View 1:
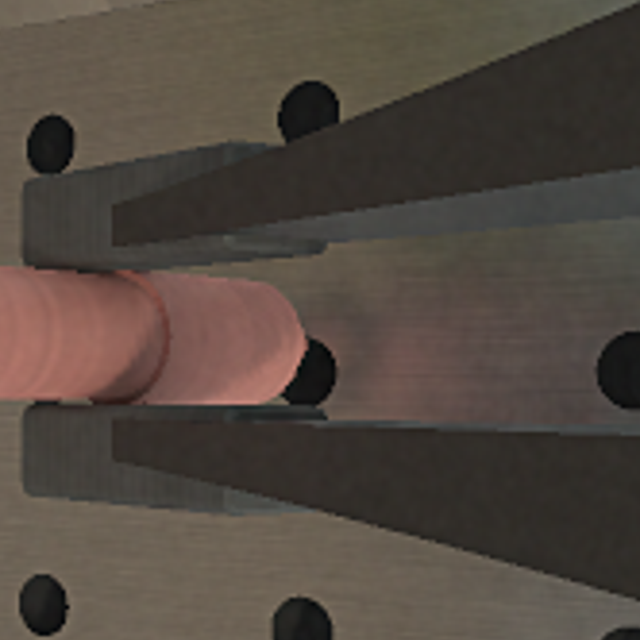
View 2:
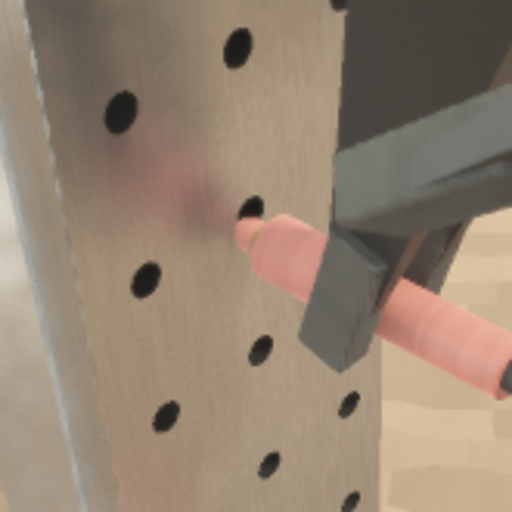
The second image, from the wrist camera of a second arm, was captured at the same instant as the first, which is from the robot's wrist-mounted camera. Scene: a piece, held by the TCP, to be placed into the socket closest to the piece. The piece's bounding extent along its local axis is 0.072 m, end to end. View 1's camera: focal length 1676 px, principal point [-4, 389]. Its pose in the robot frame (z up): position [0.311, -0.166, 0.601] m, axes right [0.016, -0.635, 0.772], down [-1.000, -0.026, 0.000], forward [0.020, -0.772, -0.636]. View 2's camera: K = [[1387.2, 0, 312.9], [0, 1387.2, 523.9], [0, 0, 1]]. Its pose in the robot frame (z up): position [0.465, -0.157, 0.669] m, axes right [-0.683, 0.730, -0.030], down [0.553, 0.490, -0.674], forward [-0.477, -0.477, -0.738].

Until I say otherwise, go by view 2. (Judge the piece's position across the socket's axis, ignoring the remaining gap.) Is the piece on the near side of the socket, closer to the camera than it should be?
Yes
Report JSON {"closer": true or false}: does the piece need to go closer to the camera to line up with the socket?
{"closer": false}
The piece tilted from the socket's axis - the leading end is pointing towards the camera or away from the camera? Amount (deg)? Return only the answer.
towards, 1°
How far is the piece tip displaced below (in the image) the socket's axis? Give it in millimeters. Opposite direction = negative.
3.3
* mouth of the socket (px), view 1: [305, 373]
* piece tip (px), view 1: [289, 344]
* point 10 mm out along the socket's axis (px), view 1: [254, 369]
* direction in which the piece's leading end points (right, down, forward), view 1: [0.63, 0.00, 0.77]
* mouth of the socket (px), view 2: [250, 214]
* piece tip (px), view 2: [240, 229]
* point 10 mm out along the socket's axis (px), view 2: [289, 234]
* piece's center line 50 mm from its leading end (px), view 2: [452, 339]
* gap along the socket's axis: 0.2 mm
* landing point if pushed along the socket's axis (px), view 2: [240, 229]
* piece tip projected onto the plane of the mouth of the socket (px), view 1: [290, 344]
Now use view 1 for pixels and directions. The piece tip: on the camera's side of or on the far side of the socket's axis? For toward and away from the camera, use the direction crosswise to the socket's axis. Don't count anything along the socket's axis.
far side
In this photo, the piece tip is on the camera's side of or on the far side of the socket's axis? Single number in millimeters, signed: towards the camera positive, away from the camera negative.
-2.0
